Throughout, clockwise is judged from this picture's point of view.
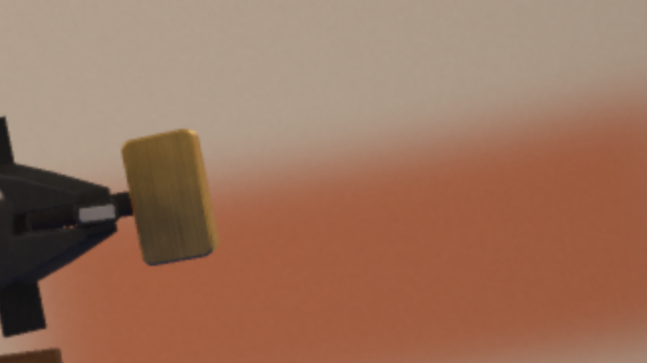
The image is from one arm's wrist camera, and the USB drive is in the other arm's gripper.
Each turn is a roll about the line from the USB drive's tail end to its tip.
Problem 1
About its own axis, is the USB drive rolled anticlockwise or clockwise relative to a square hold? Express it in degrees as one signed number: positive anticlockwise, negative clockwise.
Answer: -4
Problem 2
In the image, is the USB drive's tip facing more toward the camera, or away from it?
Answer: toward
